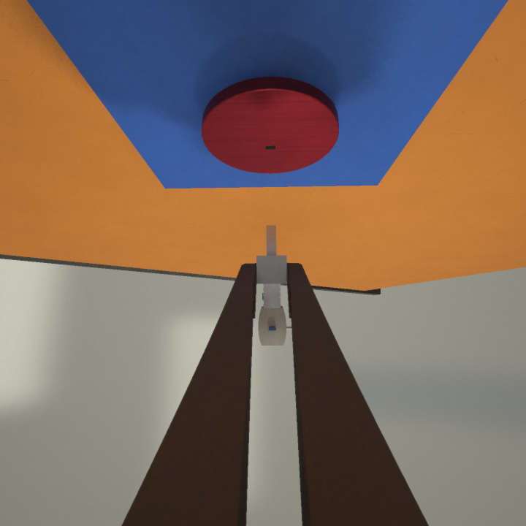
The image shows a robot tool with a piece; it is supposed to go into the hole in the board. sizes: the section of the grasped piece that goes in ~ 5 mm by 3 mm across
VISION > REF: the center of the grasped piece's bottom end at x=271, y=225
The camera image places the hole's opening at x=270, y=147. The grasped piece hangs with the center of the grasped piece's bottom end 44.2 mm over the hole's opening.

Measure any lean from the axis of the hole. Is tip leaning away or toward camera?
toward

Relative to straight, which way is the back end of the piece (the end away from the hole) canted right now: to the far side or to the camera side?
Far side

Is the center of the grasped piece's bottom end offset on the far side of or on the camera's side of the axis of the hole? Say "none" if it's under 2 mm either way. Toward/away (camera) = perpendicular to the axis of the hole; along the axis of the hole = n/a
none

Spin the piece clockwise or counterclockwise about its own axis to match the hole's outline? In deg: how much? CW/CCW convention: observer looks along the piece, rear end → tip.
Hard to tell from this view: somewhere between 38° clockwise and 6° counterclockwise. A closer look or another angle would help.

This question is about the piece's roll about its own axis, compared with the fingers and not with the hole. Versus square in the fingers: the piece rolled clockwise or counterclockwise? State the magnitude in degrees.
Can't tell exactly from this view: probably between 36° clockwise and 8° counterclockwise. A closer look or another angle would help.

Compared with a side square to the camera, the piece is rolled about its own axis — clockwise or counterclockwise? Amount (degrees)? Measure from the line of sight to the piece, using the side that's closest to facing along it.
Can't tell exactly from this view: somewhere between 15° clockwise and 29° counterclockwise. A closer look or another angle would help.

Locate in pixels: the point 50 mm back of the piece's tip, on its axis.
x=272, y=324

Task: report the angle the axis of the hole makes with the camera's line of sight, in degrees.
57°

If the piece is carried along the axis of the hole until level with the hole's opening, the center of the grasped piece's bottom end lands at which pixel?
x=270, y=147
